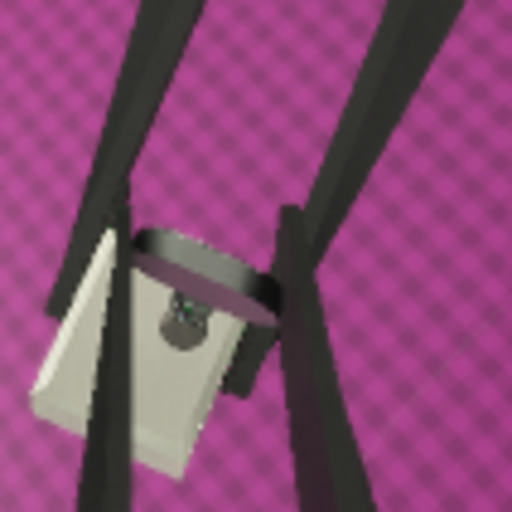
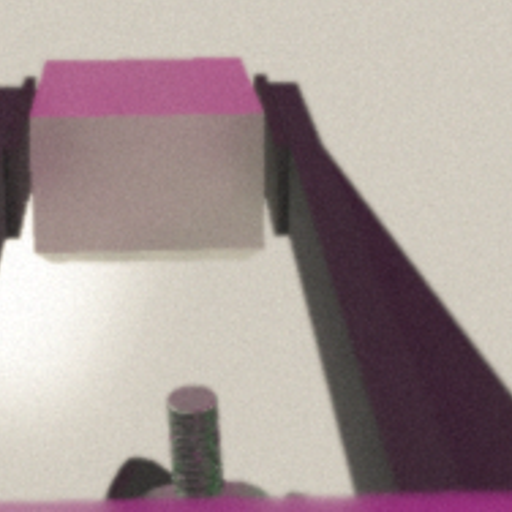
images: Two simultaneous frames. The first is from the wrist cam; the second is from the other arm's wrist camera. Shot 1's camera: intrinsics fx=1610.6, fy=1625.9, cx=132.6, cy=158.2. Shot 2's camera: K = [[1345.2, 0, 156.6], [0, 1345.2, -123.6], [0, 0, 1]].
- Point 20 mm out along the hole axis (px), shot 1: (192, 289)
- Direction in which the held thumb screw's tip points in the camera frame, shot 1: [-0.06, 0.27, 0.96]
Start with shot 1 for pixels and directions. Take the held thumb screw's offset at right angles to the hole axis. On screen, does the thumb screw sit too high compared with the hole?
No
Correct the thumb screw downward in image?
No
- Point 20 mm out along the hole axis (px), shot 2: (187, 409)
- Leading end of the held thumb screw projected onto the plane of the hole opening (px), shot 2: (189, 229)
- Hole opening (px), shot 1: (183, 326)
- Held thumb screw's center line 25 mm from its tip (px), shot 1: (213, 264)
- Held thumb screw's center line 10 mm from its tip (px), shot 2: (198, 479)
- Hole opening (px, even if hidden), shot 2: (184, 234)
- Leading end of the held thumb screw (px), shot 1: (191, 303)
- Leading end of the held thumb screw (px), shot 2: (191, 397)
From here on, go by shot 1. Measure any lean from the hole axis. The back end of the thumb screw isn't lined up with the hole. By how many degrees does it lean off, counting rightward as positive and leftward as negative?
+2°
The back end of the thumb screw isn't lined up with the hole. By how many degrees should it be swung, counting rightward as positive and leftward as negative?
-2°
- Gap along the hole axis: 19.4 mm
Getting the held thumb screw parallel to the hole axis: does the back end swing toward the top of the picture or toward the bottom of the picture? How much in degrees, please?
Up, 5 degrees
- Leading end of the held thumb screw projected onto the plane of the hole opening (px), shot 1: (183, 339)
